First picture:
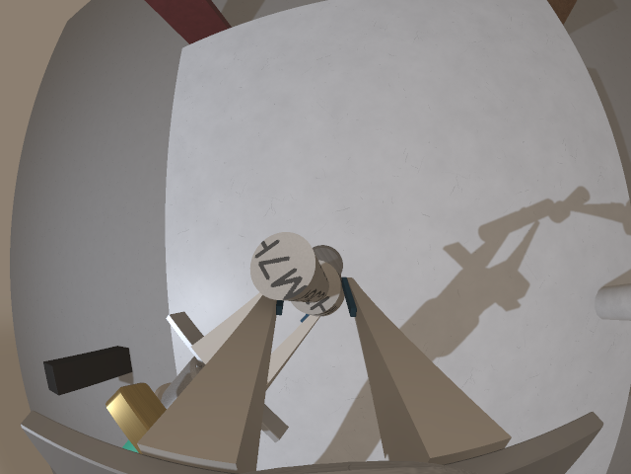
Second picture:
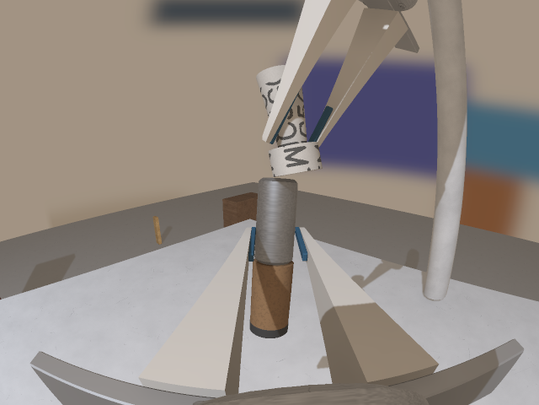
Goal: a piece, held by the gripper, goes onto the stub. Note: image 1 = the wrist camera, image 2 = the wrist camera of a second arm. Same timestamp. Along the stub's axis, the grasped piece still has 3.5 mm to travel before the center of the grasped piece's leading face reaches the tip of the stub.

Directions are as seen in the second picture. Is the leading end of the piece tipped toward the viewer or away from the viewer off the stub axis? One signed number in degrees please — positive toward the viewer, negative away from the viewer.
-5

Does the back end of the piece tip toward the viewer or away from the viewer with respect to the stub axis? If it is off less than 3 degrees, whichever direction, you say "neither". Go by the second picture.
toward

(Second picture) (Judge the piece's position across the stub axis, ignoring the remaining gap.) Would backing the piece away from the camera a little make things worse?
No

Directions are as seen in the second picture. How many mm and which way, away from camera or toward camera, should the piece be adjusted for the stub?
10.6 mm away from the camera.

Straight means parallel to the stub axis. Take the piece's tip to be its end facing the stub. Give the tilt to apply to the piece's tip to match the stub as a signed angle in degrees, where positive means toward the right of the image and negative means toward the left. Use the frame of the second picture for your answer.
-14°

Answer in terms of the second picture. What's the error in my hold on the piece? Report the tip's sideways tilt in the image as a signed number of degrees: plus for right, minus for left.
14°
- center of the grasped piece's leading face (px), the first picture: (320, 291)
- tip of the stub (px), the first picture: (322, 264)
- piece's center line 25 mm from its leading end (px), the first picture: (307, 282)
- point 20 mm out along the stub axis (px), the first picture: (321, 259)
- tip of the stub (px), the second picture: (278, 178)
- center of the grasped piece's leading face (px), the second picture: (297, 172)
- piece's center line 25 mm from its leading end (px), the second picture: (289, 128)
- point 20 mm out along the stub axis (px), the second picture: (280, 146)
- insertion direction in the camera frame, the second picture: [-0.06, 1.00, 0.05]
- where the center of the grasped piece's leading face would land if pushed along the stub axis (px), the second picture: (297, 179)
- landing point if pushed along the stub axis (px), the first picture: (320, 291)

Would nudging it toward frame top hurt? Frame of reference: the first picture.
No

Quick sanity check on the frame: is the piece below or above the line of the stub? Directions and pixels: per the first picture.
Below
